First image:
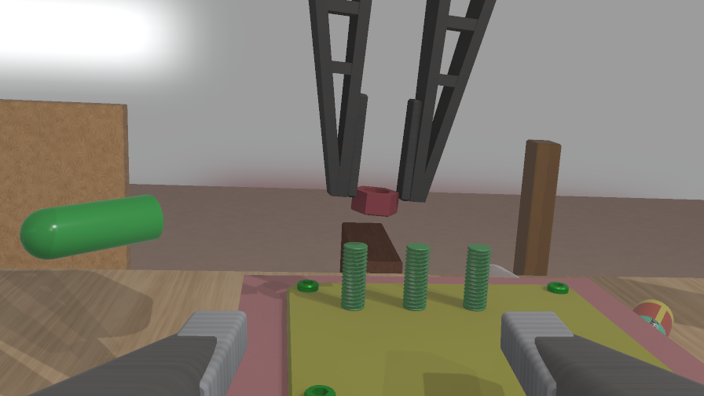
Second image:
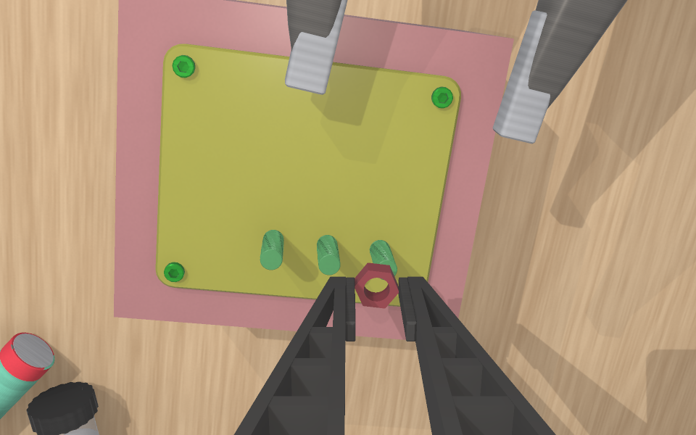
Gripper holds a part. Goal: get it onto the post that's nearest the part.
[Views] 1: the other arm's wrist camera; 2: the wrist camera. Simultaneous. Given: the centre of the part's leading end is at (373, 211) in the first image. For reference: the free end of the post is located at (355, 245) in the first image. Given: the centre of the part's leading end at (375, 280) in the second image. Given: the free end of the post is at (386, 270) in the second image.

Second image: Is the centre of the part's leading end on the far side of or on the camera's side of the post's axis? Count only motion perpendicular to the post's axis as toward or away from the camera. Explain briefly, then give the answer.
The second image: leading end at (375, 280), post at (386, 270)
The first image: leading end at (373, 211), post at (355, 245)
Let g be the gap along the axis, d the offset away from the second image's camera, and s the offset to the right in the second image
s ≈ -3.4 mm
In the second image it looks 1.7 mm out along the axis: 0.41 g + 0.91 d + 0.02 s = 1.7
In the first image it looks 8.1 mm out along the axis: 0.96 g + 0.24 d - 0.14 s = 8.1
Solving: g = 8.4 mm, d = -1.8 mm
Answer: Camera's side

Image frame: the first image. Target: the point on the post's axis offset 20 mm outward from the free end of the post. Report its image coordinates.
(359, 162)

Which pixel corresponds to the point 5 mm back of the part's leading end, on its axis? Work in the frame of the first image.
(376, 190)

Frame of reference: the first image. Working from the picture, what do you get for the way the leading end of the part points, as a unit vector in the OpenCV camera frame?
[-0.12, 0.98, 0.19]

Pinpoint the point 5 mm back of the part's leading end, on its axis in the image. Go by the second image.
(376, 289)

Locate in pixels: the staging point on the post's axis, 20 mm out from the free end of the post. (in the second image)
(397, 304)

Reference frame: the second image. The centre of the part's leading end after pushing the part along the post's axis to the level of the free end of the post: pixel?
(372, 267)

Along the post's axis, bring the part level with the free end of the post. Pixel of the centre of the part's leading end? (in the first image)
(372, 245)
